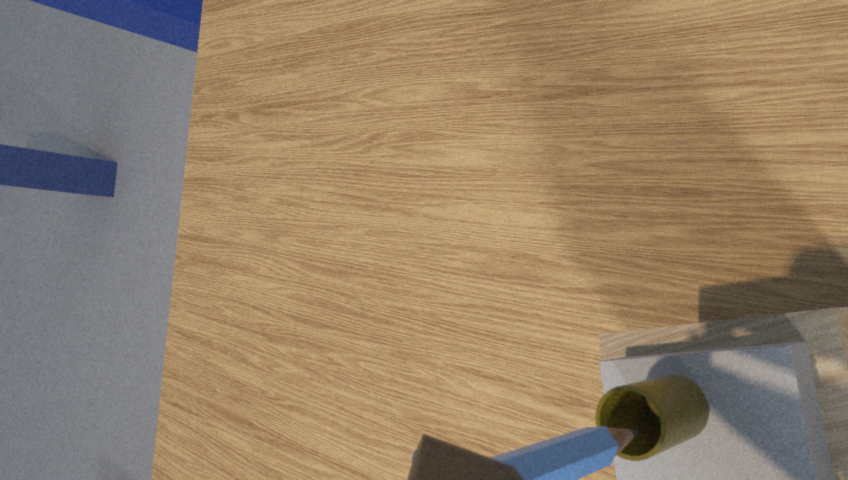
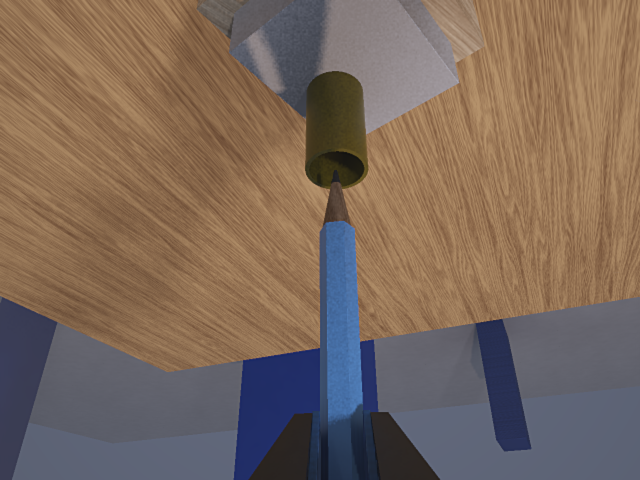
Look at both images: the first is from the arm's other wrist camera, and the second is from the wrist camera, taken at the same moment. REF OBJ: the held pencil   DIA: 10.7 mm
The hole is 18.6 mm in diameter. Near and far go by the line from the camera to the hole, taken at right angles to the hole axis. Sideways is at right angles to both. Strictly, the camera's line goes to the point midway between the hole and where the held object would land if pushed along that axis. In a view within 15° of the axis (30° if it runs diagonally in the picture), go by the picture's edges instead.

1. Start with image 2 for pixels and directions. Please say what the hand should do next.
Move the held pencil 3.8 mm away from the camera. Then slide it straight in.
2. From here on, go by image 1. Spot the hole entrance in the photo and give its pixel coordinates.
x=629, y=422
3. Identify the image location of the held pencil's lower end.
x=636, y=431
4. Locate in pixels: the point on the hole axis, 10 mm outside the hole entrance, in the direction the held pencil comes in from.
x=614, y=427
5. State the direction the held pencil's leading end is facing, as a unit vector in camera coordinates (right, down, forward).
[0.65, 0.07, 0.76]
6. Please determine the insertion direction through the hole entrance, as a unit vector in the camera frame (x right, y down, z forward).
[0.65, 0.07, 0.76]
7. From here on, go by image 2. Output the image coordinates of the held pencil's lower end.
x=335, y=171
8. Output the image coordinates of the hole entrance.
x=336, y=170
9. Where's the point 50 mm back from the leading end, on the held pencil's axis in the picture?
x=339, y=311
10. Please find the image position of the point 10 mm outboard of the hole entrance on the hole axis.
x=337, y=193
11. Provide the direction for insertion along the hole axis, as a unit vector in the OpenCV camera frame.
[-0.01, -0.85, 0.53]
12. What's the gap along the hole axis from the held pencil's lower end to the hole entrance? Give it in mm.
3.6 mm
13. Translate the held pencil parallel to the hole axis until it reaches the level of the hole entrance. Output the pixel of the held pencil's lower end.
x=335, y=162
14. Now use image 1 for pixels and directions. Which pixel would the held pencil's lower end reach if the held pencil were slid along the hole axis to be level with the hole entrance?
x=641, y=429
